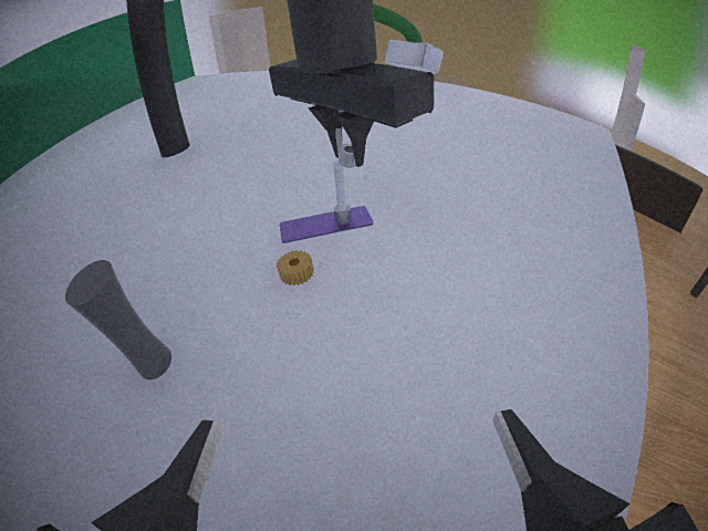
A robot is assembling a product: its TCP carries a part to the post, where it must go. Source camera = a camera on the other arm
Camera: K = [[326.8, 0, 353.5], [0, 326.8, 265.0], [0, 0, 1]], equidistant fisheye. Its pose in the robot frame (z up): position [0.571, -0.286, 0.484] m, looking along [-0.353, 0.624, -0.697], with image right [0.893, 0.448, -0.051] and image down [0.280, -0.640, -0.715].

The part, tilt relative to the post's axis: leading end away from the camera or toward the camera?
away

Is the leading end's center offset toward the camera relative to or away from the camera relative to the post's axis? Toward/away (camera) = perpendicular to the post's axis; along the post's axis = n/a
toward

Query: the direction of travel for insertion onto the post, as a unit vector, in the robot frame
[0.00, 0.00, -1.00]

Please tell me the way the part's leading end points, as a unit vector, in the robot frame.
[-0.23, 0.09, -0.97]

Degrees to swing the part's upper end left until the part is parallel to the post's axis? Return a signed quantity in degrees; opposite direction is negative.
9

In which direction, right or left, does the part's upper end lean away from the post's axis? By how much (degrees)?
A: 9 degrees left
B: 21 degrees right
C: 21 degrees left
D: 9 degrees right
D

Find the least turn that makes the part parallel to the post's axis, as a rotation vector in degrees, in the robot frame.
[-5, -13, 0]
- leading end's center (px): (348, 162)
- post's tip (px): (338, 162)
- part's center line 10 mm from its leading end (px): (349, 152)
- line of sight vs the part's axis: 53 degrees
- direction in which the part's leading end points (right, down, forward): [-0.12, 0.57, 0.81]
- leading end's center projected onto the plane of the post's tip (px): (348, 166)
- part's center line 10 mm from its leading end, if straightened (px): (347, 151)
